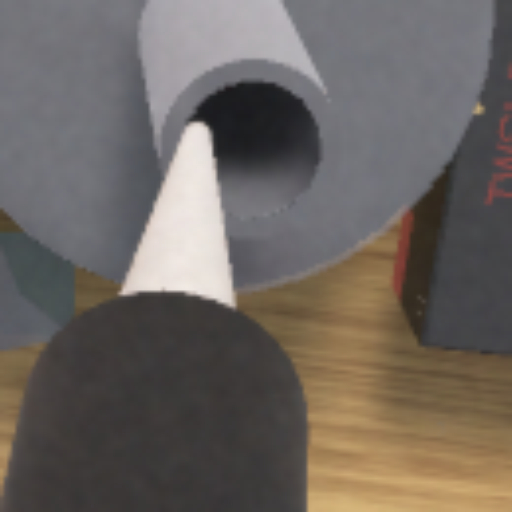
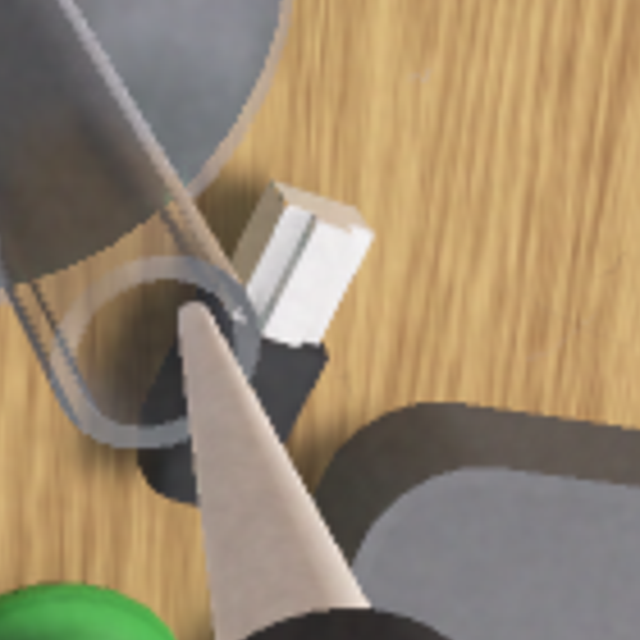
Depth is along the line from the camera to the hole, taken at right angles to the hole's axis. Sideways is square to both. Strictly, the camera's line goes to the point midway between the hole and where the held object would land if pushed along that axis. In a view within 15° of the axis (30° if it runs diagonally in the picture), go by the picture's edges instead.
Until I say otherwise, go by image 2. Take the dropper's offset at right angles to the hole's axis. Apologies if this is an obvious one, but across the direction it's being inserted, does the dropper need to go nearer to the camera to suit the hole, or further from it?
further
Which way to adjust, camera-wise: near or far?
Far.
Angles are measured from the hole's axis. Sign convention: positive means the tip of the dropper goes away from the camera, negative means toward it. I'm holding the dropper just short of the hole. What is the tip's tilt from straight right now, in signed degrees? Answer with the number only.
7.1
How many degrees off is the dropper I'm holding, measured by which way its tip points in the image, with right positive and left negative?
5.4°
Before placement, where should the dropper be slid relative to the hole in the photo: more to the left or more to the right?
It should be slid more to the left.
